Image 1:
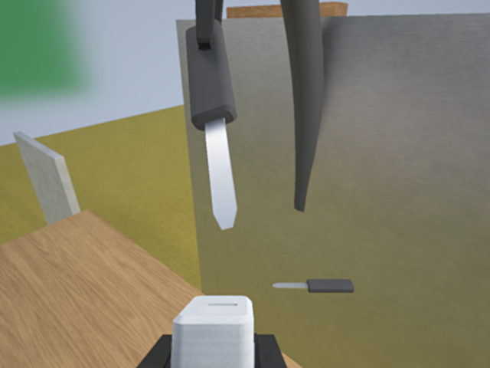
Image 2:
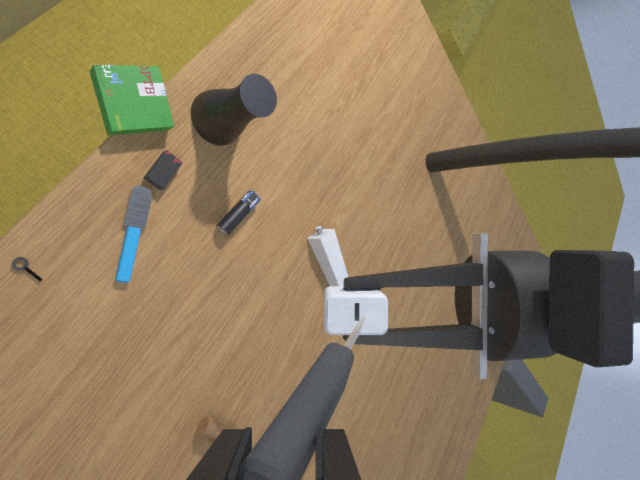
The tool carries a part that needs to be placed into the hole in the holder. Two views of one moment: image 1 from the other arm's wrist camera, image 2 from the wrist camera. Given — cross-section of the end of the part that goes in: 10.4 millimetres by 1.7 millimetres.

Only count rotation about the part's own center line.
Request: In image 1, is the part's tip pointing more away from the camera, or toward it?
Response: toward

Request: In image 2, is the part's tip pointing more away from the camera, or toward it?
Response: away

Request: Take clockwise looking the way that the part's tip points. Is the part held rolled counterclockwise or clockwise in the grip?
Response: clockwise
